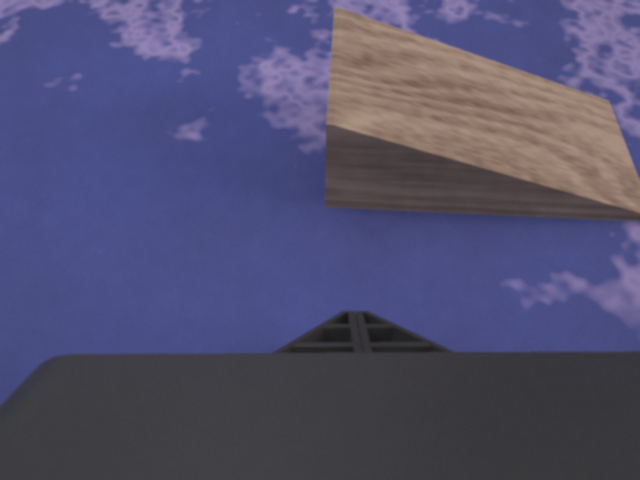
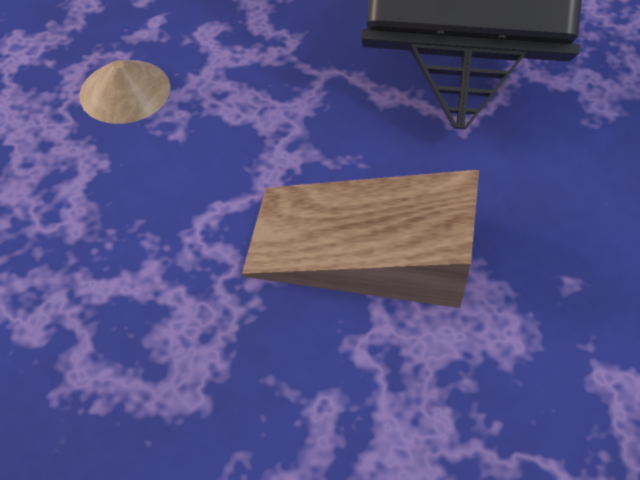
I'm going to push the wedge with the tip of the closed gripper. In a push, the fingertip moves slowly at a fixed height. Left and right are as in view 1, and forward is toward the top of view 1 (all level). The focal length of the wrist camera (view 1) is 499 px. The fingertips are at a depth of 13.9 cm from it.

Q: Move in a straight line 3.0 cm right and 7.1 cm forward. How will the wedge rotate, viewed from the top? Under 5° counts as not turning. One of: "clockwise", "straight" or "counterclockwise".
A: straight
